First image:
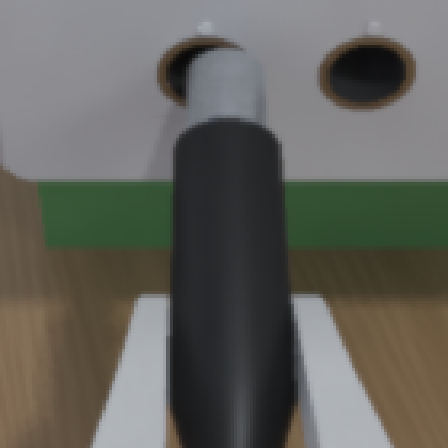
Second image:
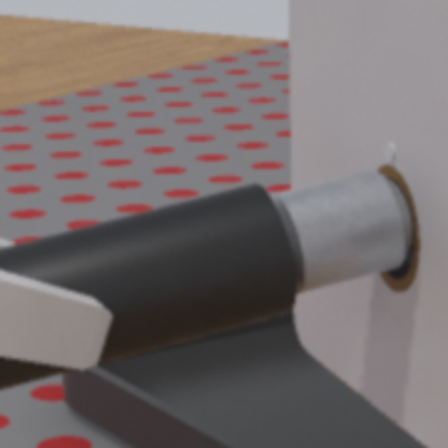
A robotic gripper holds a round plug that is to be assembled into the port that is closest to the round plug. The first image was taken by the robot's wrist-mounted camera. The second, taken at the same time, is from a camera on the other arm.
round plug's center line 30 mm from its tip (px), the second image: [123, 286]
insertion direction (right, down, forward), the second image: [0.97, -0.08, 0.23]
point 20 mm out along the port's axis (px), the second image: [212, 247]
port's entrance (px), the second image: [392, 228]
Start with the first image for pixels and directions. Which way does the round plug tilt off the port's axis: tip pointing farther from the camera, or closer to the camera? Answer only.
closer
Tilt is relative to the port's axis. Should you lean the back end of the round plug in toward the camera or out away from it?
toward
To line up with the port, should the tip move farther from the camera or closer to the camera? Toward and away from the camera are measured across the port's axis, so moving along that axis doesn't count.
farther
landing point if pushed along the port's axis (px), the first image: [225, 62]
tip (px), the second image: [397, 214]
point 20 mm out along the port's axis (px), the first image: [208, 184]
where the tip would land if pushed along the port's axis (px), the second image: [403, 214]
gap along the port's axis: 1 mm
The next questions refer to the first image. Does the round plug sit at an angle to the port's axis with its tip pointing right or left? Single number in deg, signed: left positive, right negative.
-1
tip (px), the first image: [225, 65]
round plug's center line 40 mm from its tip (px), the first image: [231, 353]
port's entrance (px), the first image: [205, 74]
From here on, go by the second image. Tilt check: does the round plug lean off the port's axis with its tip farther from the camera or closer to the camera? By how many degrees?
closer, 3°
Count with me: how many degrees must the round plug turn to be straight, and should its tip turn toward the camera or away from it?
3 degrees, away from the camera.
